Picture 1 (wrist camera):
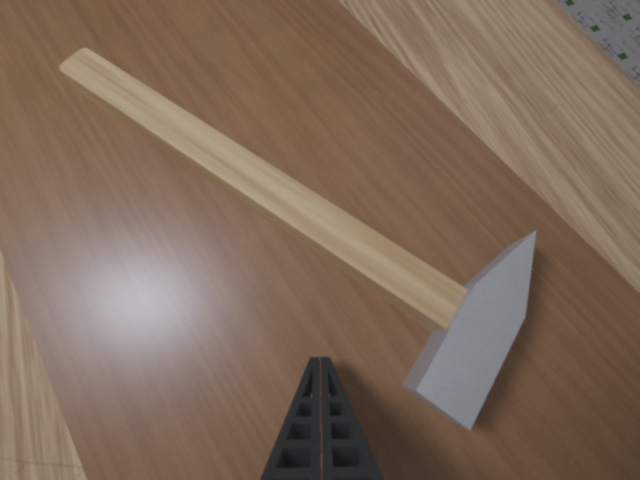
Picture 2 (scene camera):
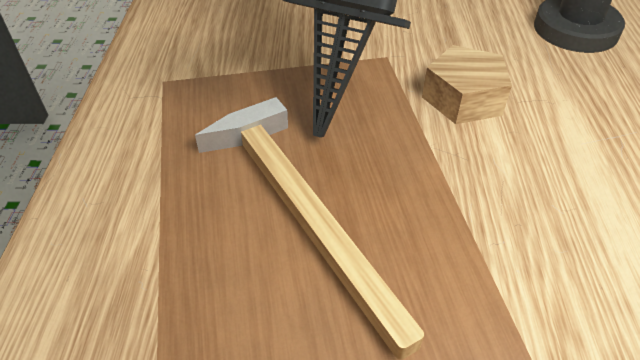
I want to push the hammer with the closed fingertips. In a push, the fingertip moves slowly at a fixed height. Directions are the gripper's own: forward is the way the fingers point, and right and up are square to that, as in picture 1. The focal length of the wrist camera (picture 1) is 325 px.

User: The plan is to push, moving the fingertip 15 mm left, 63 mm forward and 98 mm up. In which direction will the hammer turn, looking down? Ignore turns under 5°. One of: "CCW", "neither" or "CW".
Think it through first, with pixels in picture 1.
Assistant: The push goes from (320, 366) to (287, 124).
In picture 1, it goes mostly up.
The center of mass is at (429, 302).
The push's line passes left of the center of mass.
Pushing up, left of the center of mass, turns it clockwise.
Answer: CW
